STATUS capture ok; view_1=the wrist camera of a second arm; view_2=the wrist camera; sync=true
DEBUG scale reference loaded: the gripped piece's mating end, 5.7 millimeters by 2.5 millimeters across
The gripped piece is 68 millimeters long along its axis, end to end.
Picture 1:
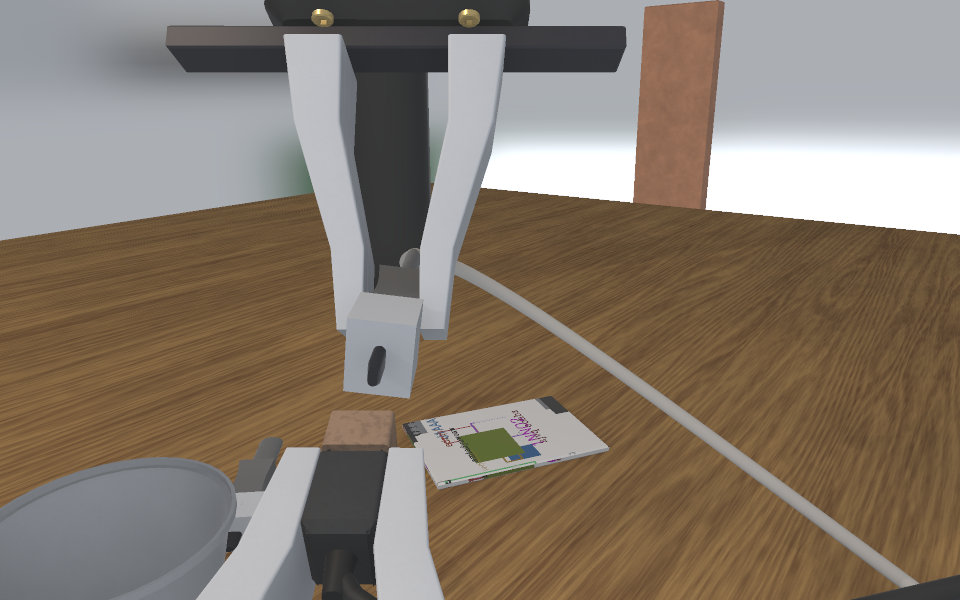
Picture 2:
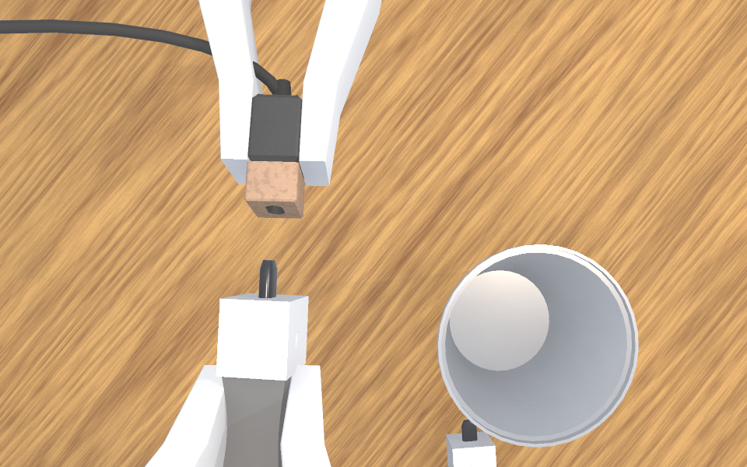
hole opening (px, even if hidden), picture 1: (366, 439)
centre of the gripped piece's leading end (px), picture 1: (372, 376)
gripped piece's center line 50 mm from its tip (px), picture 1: (405, 284)
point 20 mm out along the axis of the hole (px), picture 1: (381, 367)
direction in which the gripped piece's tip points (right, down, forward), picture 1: [-0.01, 0.36, -0.93]
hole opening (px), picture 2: (275, 210)
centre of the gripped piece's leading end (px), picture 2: (269, 260)
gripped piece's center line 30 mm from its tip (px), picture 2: (262, 412)
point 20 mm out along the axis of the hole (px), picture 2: (269, 304)
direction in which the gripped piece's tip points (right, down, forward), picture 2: [0.04, -1.00, 0.05]
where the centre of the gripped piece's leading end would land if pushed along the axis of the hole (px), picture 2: (272, 204)
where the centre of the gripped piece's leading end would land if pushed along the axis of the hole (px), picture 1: (363, 420)

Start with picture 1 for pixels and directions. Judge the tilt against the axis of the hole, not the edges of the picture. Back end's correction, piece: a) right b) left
b

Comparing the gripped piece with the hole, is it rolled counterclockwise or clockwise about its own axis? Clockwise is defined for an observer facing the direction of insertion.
counterclockwise

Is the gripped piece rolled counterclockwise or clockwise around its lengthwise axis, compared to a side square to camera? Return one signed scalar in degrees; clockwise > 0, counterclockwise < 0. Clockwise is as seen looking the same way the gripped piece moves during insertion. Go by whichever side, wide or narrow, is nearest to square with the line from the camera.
14

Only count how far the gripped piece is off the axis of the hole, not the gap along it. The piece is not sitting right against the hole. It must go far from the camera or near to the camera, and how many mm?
Far from the camera, by 4.2 mm.

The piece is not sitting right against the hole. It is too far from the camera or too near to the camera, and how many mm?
Too near to the camera, by 4.2 mm.

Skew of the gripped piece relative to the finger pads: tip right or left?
left

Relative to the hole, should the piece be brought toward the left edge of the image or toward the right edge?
It should be brought toward the right edge.

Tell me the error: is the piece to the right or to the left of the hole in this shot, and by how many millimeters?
To the left, 1.2 millimeters

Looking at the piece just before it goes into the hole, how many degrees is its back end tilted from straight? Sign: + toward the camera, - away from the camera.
-10°

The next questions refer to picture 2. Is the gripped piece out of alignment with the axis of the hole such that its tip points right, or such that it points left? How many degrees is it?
left, 1°
